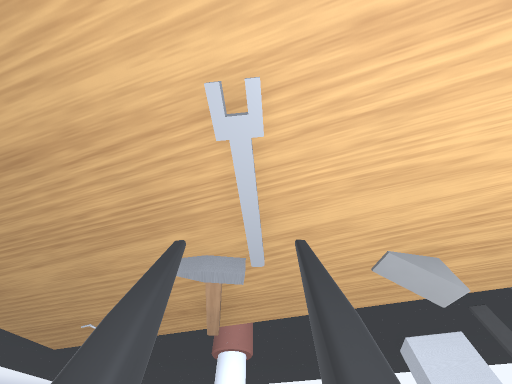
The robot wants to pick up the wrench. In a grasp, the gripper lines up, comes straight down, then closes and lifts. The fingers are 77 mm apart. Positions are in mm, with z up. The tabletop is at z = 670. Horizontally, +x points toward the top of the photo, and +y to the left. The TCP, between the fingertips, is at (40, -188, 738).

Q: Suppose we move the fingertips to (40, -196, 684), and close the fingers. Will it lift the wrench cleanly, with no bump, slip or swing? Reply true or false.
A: false
